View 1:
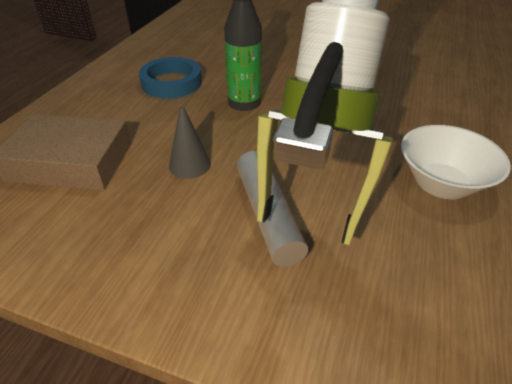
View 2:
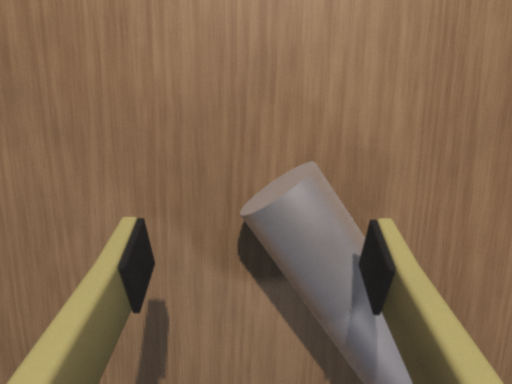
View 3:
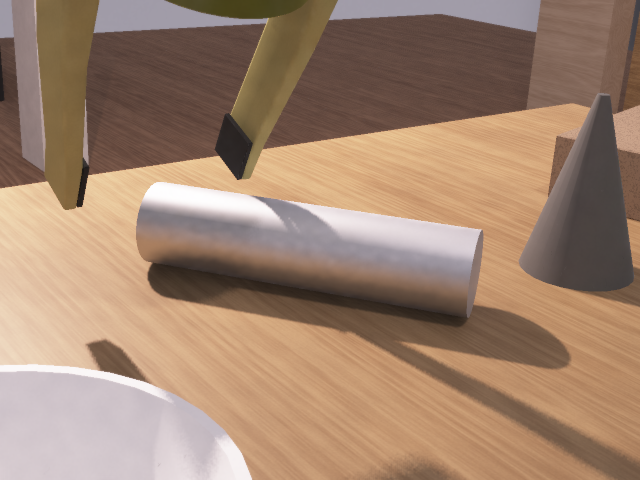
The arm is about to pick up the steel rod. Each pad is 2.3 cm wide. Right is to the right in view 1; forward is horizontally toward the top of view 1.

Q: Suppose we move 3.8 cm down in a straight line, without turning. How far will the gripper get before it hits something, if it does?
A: About 0.7 cm
